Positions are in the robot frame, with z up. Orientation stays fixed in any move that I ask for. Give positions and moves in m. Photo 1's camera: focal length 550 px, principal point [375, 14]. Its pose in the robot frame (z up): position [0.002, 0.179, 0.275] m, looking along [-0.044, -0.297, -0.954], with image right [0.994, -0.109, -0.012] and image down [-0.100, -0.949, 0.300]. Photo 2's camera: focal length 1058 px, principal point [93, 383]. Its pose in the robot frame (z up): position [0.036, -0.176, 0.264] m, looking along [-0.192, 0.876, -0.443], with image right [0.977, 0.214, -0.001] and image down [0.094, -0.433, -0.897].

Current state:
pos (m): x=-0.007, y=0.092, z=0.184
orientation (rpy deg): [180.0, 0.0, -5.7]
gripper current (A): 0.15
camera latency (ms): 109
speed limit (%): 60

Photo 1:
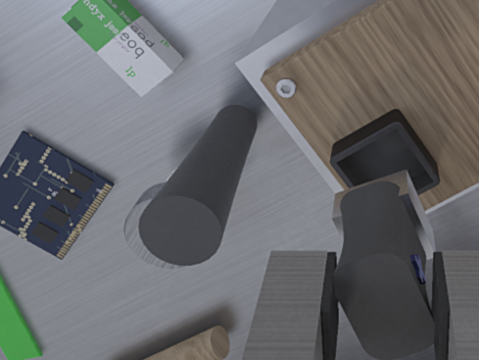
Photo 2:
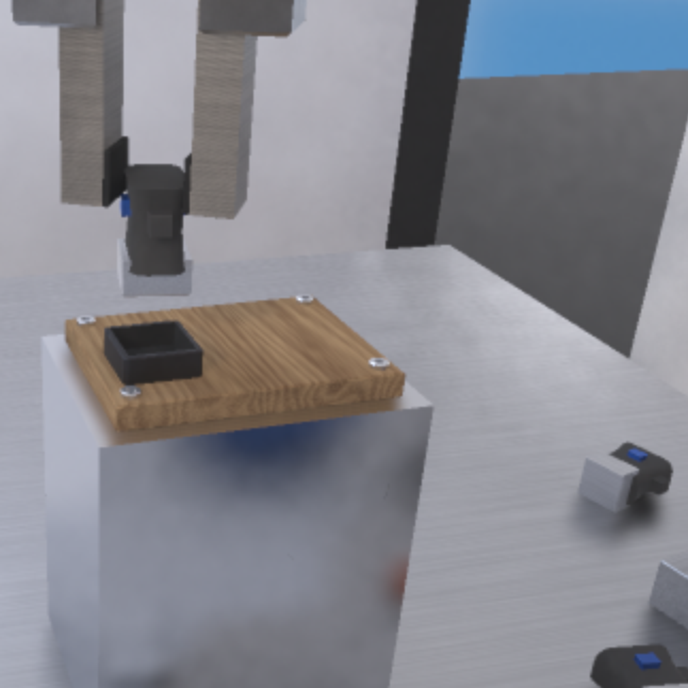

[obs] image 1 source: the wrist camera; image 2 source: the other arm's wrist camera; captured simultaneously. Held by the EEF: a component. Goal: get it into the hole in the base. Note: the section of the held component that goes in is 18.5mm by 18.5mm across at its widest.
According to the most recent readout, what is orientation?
[180.0, 0.0, -5.7]
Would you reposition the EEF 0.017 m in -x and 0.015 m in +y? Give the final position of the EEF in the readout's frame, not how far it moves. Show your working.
Now at x=-0.007, y=0.092, z=0.184
Move by x=-0.017, y=0.015, z=0.000
x: -0.007 - 0.017 = -0.024
y: 0.092 + 0.015 = 0.107
z: 0.184 + 0.000 = 0.184
So: x=-0.024, y=0.107, z=0.184
